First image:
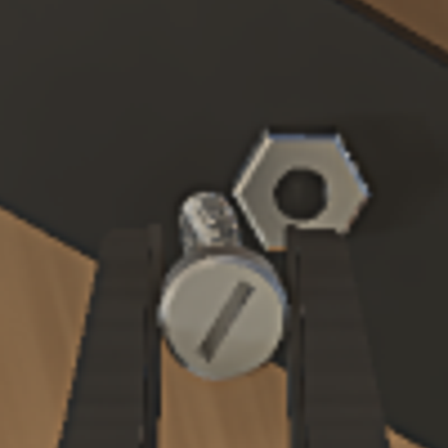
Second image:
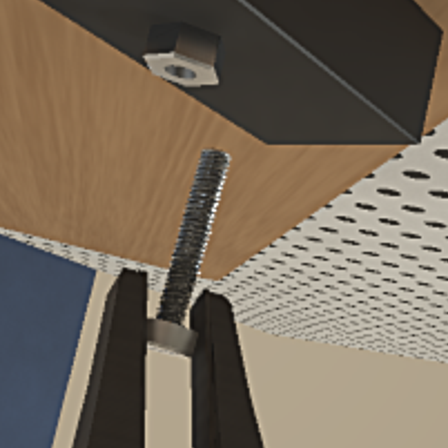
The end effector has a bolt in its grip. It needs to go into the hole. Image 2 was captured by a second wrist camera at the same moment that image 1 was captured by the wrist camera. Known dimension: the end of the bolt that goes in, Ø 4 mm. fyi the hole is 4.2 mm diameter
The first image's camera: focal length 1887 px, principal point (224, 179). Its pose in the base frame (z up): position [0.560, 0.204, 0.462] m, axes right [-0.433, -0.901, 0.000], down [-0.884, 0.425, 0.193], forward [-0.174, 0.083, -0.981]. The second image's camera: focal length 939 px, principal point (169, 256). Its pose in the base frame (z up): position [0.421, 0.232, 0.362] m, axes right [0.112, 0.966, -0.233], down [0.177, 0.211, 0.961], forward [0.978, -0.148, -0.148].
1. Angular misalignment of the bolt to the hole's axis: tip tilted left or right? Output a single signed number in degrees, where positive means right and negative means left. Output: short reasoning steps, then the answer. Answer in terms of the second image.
Tip at (216, 153)
20 mm back along its center line: (173, 305)
If it were straight, that would be at (179, 308)
The difference has a component of 6.6 px left
At about 8.2 px/mm, that's 6.6 / 8.2 = 0.8 mm
Its back end leans asin(0.8 / 20) = 2° that way, so its tip points right
Answer: 2

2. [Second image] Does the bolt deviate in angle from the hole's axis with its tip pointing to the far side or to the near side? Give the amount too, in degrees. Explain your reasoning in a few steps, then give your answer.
If it were straight, the bolt would be seen about 75° from end-on
It's seen about 73° from end-on
Its back end leans 75 - 73 = 2° to the near side, so its tip points to the far side
Answer: 2 deg to the far side

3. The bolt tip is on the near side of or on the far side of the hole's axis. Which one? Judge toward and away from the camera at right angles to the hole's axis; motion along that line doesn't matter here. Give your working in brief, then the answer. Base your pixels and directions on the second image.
Tip at (216, 153), hole at (180, 72)
Gap along the axis ≈ 8.5 mm
Pushed straight in, it lands at (231, 90)
Its miss has a component of 5.5 px to the far side
Scale that way ≈ 2.67 px/mm
Offset = 5.5 / 2.67 = 2.1 mm
Answer: Far side

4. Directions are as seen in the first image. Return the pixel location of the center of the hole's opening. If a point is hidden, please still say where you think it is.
(301, 194)

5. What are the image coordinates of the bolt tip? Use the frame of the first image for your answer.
(207, 218)

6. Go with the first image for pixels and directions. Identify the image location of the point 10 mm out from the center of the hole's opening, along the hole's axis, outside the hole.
(307, 223)

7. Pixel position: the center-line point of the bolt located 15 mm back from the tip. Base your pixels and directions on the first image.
(216, 272)

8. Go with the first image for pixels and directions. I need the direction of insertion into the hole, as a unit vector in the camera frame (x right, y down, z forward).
[0.00, -0.19, 0.98]

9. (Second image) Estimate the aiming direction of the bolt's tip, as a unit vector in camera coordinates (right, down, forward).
[0.27, -0.95, 0.18]

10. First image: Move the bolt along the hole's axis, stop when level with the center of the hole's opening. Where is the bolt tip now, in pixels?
(208, 194)

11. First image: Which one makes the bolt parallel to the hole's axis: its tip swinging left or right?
Right
